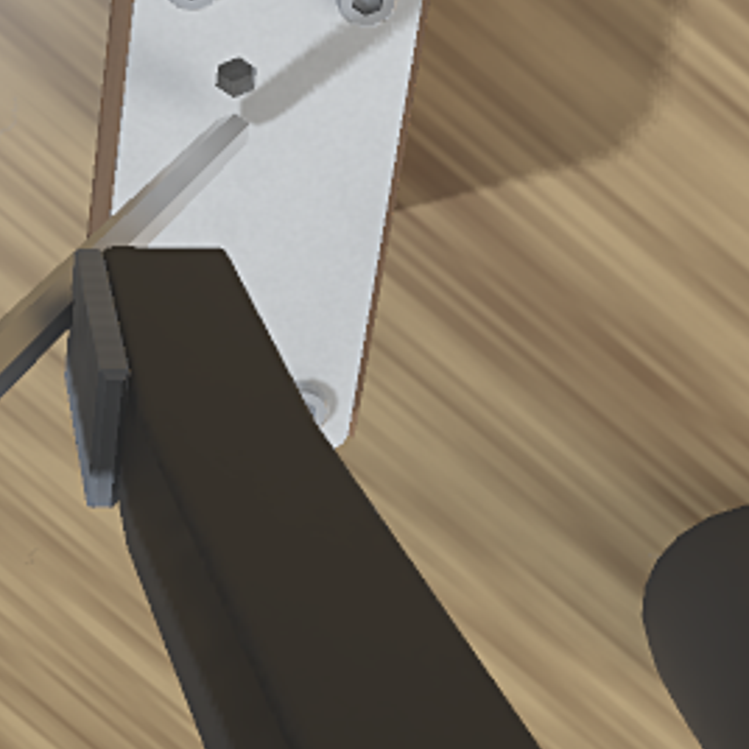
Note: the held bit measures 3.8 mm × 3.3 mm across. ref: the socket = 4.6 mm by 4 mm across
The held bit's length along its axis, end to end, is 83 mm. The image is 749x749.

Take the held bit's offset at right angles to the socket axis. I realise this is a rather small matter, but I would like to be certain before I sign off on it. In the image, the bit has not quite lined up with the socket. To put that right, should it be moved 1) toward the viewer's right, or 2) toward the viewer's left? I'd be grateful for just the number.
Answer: 1
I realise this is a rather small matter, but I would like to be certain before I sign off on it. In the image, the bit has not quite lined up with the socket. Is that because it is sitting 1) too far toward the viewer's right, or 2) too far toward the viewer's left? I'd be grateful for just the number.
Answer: 2
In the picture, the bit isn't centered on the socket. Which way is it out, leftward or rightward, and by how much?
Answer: Leftward, 0.9 mm
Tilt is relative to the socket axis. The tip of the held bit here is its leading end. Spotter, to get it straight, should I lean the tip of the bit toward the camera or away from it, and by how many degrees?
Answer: Toward the camera, 10.9°
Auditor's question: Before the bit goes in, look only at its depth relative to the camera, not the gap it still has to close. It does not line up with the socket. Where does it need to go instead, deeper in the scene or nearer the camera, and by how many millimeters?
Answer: Nearer the camera, 4.3 mm
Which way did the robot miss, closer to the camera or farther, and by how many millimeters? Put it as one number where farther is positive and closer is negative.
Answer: +4.3 mm
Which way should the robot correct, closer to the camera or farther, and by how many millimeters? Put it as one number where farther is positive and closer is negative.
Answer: -4.3 mm
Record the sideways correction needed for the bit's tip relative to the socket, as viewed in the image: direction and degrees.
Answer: Left, 13.8°
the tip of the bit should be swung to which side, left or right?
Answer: left
